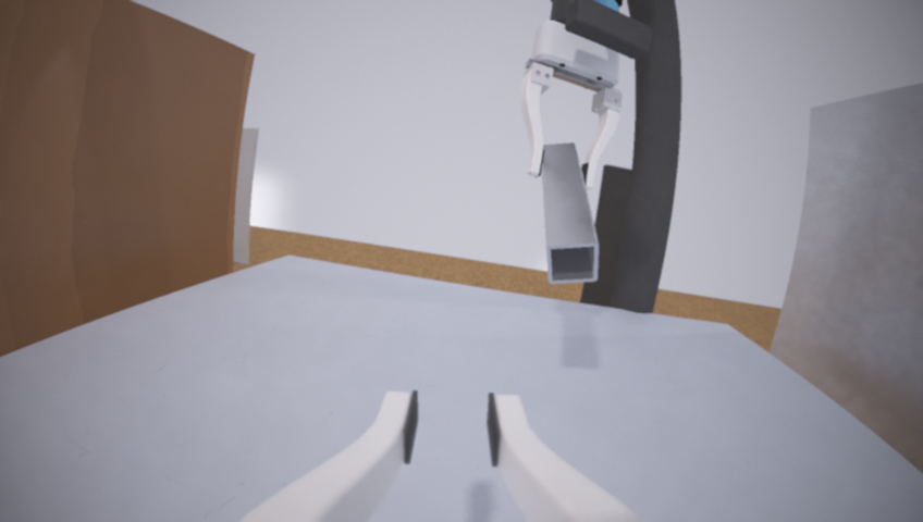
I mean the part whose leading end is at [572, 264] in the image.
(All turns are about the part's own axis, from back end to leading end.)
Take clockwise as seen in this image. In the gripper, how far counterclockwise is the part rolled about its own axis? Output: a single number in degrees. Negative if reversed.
26
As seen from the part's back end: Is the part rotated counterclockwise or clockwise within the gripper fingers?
clockwise
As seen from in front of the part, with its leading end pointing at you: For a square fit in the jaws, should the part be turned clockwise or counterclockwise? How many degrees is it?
clockwise, 26°
